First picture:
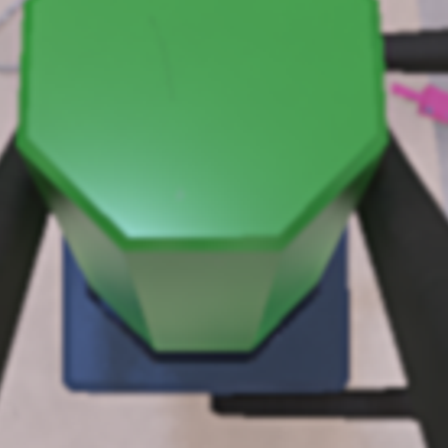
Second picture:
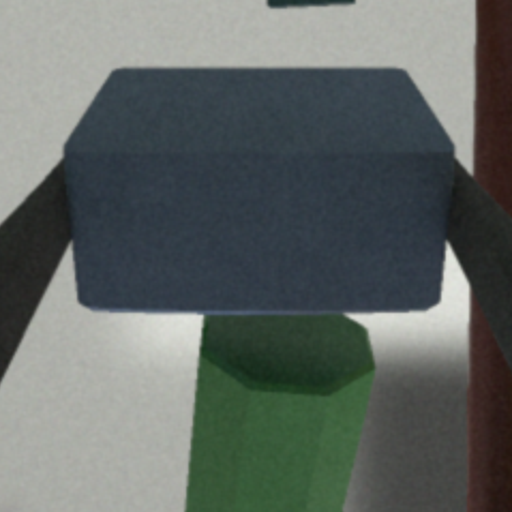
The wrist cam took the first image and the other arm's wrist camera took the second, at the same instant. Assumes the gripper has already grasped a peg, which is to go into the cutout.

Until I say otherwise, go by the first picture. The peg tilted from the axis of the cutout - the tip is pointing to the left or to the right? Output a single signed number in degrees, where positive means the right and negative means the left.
0
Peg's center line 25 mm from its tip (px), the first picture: x=202, y=203

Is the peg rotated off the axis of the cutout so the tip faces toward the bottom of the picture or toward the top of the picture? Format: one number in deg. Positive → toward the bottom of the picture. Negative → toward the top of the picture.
6

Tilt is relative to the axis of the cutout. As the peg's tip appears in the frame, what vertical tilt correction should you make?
Tip tilted up
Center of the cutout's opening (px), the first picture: x=202, y=247

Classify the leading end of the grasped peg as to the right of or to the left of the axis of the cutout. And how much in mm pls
0 mm
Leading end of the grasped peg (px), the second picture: x=287, y=336
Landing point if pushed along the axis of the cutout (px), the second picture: x=289, y=249
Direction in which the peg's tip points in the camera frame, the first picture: [0.02, 0.36, 0.93]
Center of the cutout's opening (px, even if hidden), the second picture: x=285, y=249
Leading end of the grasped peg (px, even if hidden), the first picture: x=202, y=240
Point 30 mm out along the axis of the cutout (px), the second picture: x=283, y=375
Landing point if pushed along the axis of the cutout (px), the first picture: x=202, y=251
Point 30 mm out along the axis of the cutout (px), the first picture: x=202, y=229
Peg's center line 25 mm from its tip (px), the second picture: x=273, y=429
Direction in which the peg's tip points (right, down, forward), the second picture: [0.11, -0.96, -0.27]

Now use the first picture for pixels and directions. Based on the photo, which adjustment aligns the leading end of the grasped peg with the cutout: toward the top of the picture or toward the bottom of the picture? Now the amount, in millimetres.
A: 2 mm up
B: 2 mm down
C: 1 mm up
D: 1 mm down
C

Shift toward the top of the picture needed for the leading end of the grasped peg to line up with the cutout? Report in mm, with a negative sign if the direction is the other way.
1
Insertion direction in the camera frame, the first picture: [0.02, 0.25, 0.97]

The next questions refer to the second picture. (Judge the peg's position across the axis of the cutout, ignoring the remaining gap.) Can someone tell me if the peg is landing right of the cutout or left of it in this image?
It's landing right of it.

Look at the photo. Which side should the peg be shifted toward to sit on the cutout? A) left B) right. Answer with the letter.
A
